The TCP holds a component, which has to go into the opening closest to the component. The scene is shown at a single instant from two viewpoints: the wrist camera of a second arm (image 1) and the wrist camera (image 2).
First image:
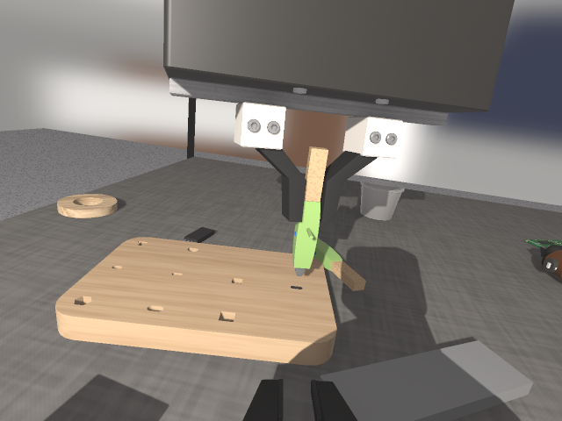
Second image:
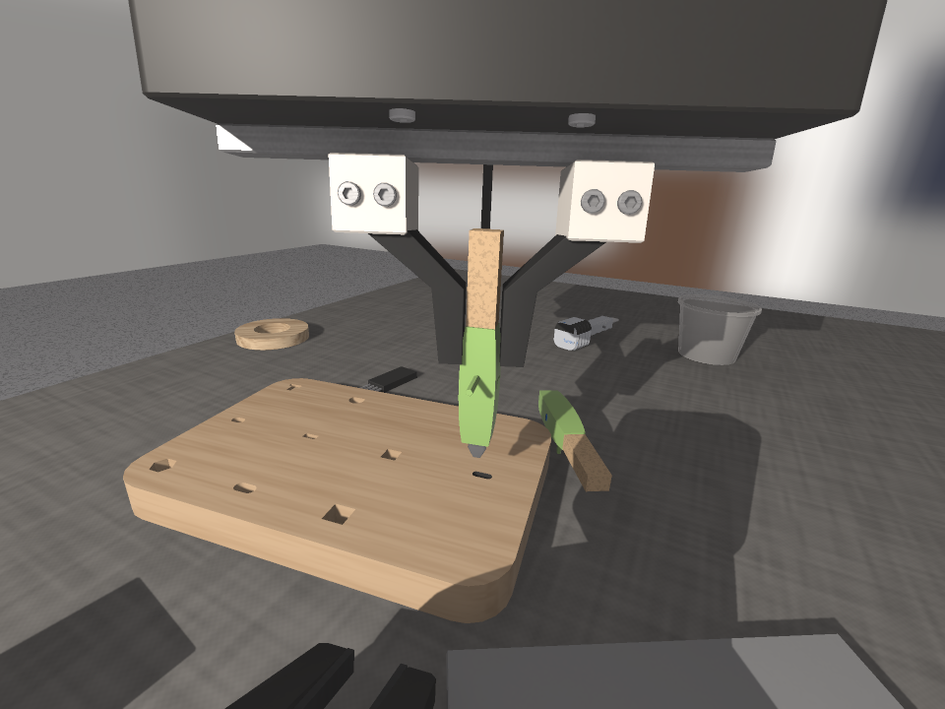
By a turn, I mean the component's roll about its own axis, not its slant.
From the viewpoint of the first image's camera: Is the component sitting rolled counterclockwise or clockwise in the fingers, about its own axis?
Clockwise
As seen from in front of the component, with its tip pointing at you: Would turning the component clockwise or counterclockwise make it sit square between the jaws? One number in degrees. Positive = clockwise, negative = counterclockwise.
11
